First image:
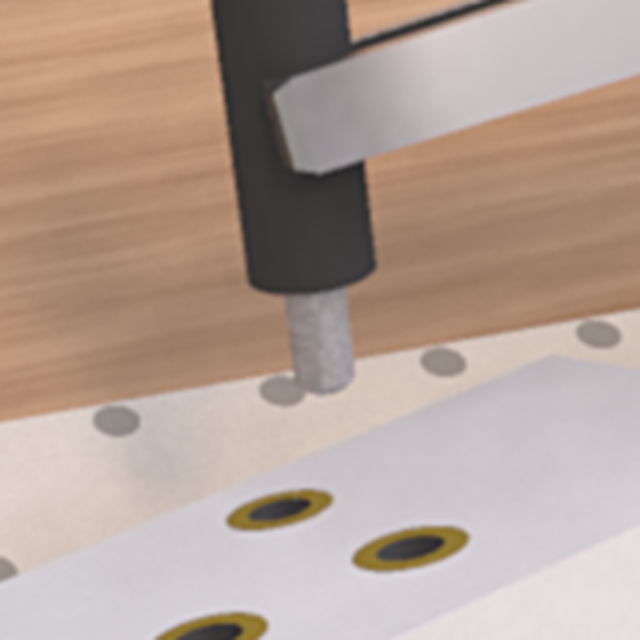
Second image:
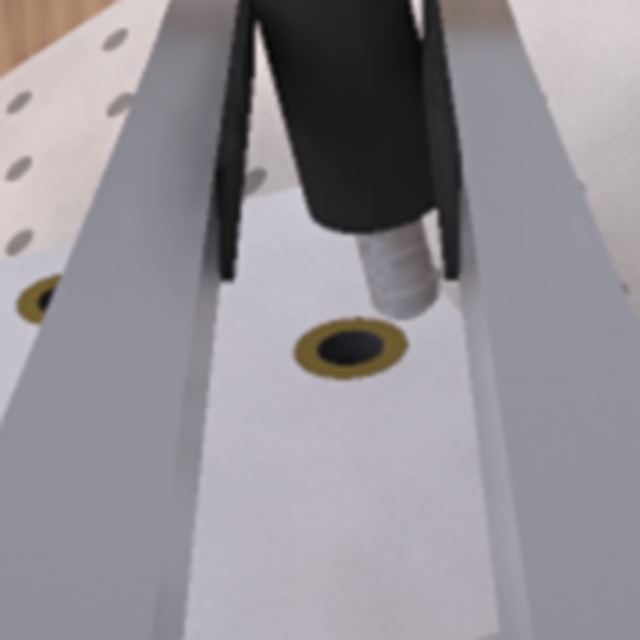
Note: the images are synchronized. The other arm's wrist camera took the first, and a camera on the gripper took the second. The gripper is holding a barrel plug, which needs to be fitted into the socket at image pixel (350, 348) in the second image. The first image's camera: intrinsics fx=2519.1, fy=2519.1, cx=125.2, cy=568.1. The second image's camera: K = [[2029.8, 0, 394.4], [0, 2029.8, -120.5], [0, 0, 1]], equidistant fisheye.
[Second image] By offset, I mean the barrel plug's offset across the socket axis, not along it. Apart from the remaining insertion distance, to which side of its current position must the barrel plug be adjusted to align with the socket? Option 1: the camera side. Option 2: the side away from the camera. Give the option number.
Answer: 2
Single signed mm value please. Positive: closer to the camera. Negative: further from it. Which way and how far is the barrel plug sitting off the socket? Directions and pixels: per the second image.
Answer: 8
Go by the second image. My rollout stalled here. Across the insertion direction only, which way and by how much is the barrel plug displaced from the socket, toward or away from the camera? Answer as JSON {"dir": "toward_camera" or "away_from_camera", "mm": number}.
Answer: {"dir": "toward_camera", "mm": 8}
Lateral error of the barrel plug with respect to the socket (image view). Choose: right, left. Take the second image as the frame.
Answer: Right
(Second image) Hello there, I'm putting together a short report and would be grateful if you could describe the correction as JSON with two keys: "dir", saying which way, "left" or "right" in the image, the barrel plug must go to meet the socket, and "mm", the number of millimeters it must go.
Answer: {"dir": "left", "mm": 5}
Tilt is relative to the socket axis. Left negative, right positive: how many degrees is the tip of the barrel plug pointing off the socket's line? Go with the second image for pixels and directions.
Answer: 7°
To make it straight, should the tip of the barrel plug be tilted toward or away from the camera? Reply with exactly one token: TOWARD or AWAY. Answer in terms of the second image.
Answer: TOWARD
